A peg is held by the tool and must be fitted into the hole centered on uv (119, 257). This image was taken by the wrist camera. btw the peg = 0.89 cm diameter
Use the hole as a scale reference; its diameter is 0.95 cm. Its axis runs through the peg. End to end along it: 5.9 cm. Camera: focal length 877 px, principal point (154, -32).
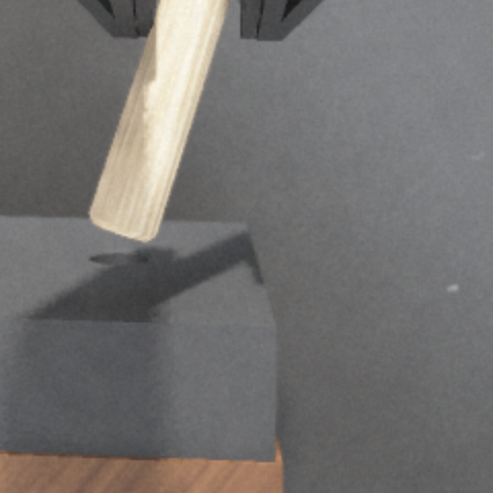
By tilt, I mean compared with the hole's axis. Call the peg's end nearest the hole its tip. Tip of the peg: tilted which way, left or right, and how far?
17° to the left
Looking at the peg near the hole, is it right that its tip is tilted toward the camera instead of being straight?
Yes
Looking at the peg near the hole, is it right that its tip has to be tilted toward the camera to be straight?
No
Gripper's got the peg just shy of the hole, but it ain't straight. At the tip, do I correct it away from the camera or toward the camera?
Away
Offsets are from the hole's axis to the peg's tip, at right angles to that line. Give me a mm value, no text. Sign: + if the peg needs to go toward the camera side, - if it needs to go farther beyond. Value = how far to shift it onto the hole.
-29.0
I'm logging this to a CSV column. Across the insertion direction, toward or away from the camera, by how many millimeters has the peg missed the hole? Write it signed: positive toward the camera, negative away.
29.0
